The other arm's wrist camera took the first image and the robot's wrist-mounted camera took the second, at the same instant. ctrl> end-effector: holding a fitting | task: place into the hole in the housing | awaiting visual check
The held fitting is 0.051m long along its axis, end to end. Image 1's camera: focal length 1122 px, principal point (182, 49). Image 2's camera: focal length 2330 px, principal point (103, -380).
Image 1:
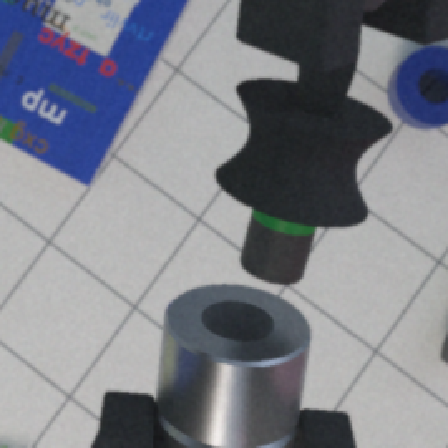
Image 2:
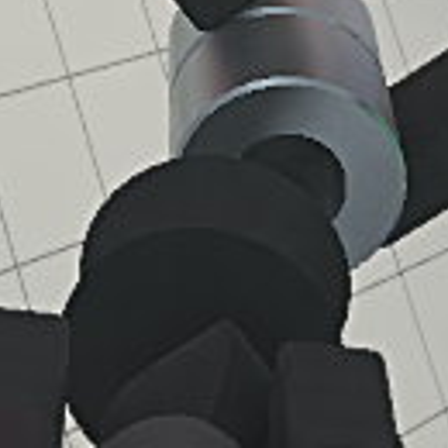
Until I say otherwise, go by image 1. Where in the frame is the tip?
(270, 269)

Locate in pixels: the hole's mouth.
(237, 320)

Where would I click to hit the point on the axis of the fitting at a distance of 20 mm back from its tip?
(312, 114)

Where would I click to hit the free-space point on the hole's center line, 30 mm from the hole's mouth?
(267, 81)

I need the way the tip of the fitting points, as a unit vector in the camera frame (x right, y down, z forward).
[-0.22, 0.94, 0.26]

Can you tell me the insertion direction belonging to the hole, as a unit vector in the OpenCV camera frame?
[-0.09, 0.95, 0.31]

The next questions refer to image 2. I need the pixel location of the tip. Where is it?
(225, 215)

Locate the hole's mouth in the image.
(288, 187)

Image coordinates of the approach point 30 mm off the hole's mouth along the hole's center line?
(316, 431)

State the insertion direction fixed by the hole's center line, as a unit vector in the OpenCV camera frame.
[0.02, -0.27, 0.96]

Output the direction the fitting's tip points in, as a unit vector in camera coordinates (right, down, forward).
[0.13, -0.20, 0.97]

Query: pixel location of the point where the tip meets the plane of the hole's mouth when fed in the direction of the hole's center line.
(223, 178)

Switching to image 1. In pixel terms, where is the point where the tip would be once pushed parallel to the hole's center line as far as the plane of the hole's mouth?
(265, 308)

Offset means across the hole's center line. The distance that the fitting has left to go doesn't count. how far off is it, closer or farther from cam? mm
farther, 3.7 mm

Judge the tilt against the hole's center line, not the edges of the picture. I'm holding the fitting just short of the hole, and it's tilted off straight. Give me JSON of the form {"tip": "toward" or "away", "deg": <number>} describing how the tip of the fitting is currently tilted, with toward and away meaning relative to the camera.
{"tip": "toward", "deg": 4}

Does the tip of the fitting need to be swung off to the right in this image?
Yes.

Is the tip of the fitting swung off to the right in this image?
No.

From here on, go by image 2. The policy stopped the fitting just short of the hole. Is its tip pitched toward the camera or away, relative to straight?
Its tip is pitched away from the camera.

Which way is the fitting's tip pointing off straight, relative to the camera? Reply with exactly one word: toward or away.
away
